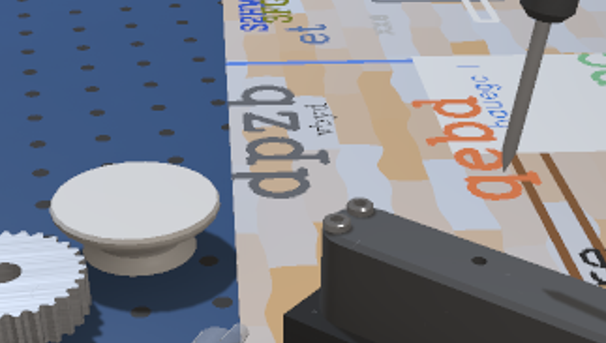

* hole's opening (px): [479, 260]
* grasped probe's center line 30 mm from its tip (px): [540, 32]
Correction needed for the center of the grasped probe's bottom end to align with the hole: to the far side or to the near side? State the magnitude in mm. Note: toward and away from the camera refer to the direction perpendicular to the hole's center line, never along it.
near side, 0.8 mm
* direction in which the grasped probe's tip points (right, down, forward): [-0.14, 0.80, 0.59]
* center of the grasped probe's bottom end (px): [503, 171]
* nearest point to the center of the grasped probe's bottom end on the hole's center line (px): [491, 171]
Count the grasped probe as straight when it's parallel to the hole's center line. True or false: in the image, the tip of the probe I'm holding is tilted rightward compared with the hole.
False
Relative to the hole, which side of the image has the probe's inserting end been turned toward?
Left
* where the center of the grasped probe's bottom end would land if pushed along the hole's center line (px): [491, 260]
